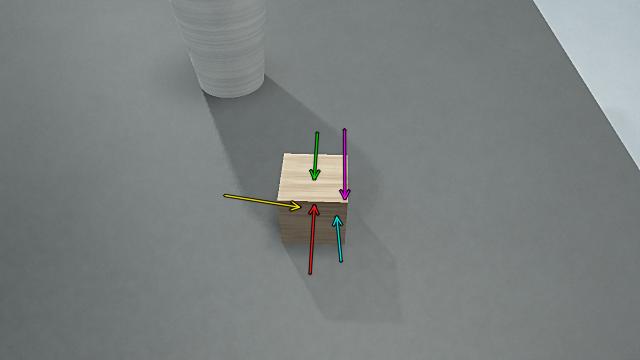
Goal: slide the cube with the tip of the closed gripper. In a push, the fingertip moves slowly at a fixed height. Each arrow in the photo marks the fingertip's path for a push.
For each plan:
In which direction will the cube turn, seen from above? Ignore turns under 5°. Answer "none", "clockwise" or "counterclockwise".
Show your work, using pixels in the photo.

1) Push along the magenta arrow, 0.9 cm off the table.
Center of mass: (314, 199)
Path: (344, 129) to (344, 198)
Looking along the push, its line passes 1.5 cm left of the center of mass.
Pushing on the left turns it clockwise.
Answer: clockwise
